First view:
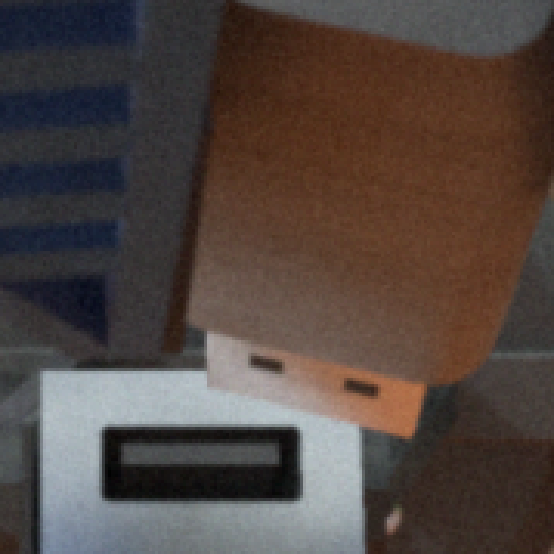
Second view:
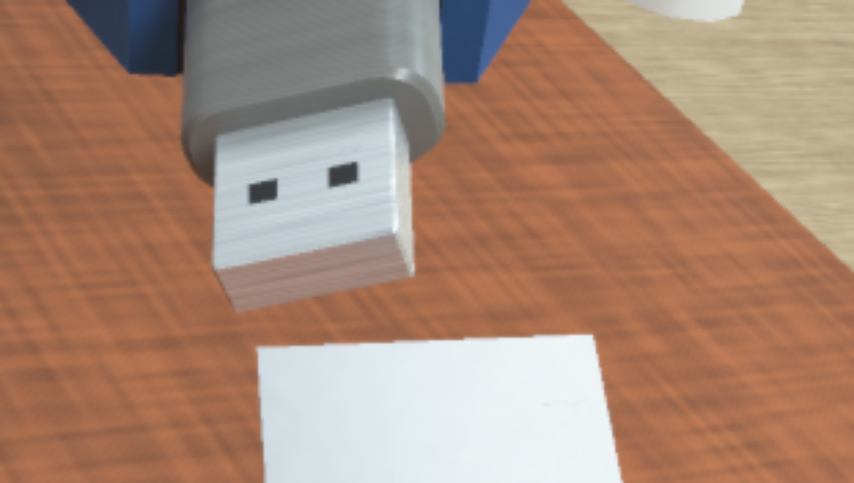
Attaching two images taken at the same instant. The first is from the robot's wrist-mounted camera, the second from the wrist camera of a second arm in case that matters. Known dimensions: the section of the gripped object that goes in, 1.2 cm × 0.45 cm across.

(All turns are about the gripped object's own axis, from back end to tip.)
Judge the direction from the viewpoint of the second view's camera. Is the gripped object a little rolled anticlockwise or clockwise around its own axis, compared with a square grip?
anticlockwise

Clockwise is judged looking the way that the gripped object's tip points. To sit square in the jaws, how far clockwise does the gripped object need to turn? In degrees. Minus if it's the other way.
-21

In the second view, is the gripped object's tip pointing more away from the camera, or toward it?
toward
